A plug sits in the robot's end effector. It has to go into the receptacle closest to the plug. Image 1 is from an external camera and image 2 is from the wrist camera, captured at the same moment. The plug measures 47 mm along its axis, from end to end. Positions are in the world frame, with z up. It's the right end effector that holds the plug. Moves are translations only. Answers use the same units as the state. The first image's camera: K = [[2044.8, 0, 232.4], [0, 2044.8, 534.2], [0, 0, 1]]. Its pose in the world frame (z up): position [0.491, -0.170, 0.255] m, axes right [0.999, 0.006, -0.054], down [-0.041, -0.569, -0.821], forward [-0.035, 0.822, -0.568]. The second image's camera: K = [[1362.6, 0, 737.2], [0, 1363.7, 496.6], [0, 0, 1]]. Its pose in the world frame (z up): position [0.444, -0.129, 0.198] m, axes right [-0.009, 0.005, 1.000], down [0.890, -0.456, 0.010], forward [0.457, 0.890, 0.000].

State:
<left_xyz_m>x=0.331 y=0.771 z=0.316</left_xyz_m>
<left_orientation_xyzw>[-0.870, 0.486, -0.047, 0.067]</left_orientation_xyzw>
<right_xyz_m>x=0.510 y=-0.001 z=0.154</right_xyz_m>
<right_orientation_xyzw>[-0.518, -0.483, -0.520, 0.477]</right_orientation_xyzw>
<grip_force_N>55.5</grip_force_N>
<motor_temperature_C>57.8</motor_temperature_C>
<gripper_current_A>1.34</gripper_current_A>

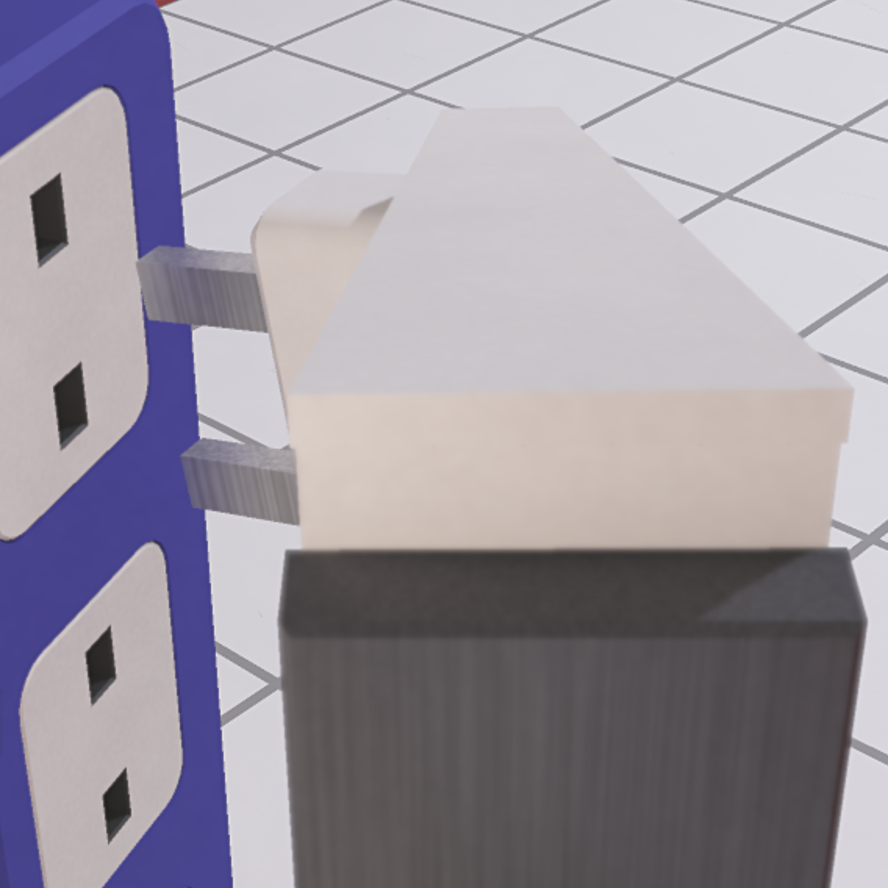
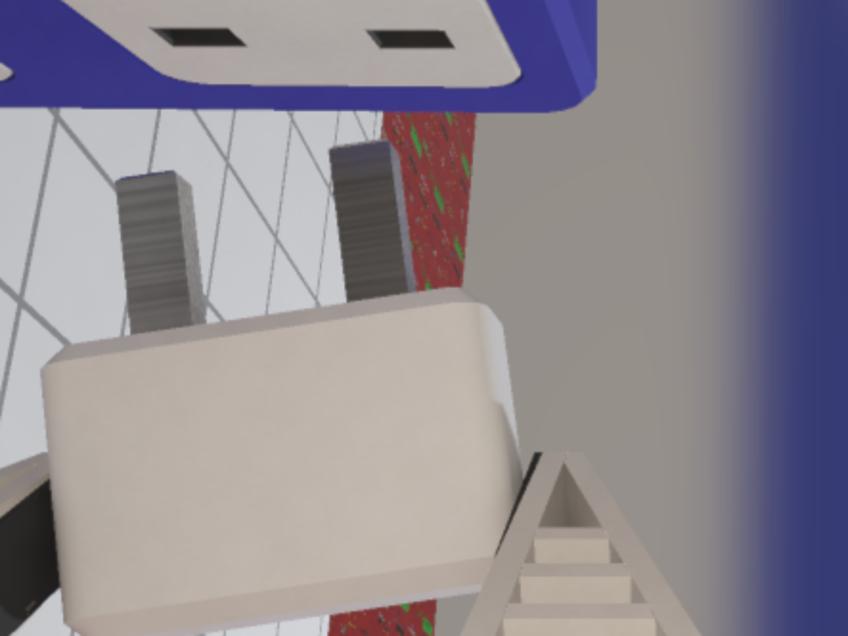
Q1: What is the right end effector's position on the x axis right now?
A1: 0.510

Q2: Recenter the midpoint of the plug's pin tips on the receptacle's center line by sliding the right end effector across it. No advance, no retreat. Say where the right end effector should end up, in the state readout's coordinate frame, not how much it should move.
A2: x=0.510 y=-0.001 z=0.159

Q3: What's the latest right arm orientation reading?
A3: [-0.518, -0.483, -0.520, 0.477]
